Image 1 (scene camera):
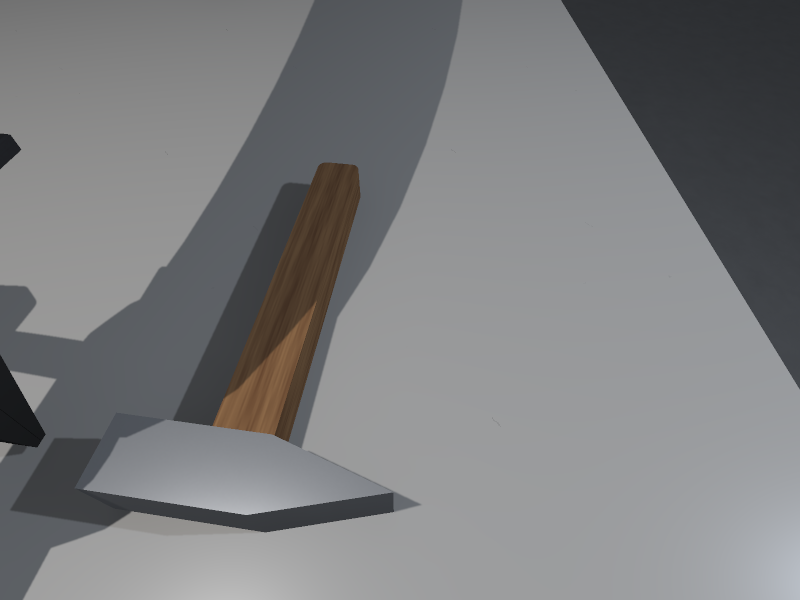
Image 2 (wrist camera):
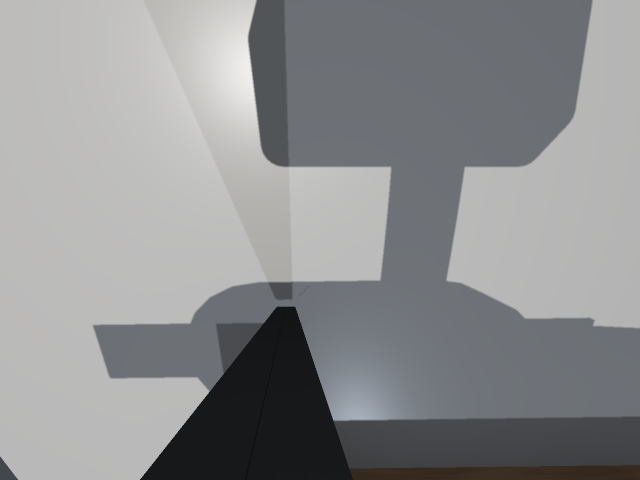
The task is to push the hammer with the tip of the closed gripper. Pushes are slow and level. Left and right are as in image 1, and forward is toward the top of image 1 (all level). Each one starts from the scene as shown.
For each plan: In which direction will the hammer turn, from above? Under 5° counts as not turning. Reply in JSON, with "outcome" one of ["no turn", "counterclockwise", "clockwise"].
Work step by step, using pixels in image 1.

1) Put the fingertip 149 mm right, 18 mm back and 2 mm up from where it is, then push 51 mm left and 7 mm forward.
Center of mass: (233, 452)
Path: (442, 490) to (293, 468)
Looking along the push, its line passes 1 mm left of the center of mass.
The fingertip meets that side 74° from head-on, so it slides along it, and the force ends up left of the center of mass.
That turns it clockwise.
Answer: {"outcome": "clockwise"}

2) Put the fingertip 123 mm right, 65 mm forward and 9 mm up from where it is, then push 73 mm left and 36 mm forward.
Center of mass: (233, 452)
Path: (373, 286) to (223, 228)
Looking along the push, its line passes 84 mm right of the center of mass.
Pushing on the right turns it counterclockwise.
Answer: {"outcome": "counterclockwise"}

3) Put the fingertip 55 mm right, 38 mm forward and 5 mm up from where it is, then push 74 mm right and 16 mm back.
Center of mass: (233, 452)
Path: (204, 343) to (384, 379)
Looking along the push, its line passes 39 mm left of the center of mass.
Pushing on the left turns it clockwise.
Answer: {"outcome": "clockwise"}

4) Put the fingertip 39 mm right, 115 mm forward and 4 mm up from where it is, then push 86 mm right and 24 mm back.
Center of mass: (233, 452)
Path: (211, 216) to (378, 251)
Looking along the push, its line passes 106 mm left of the center of mass.
Pushing on the left turns it clockwise.
Answer: {"outcome": "clockwise"}

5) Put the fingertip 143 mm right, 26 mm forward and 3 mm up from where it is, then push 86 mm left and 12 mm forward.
Center of mass: (233, 452)
Path: (421, 372) to (210, 346)
Looking along the push, its line passes 42 mm right of the center of mass.
Pushing on the right turns it counterclockwise.
Answer: {"outcome": "counterclockwise"}

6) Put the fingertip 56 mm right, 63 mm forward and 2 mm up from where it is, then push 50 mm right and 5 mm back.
Center of mass: (233, 452)
Path: (222, 299) to (334, 308)
Looking along the push, its line passes 68 mm left of the center of mass.
Pushing on the left turns it clockwise.
Answer: {"outcome": "clockwise"}
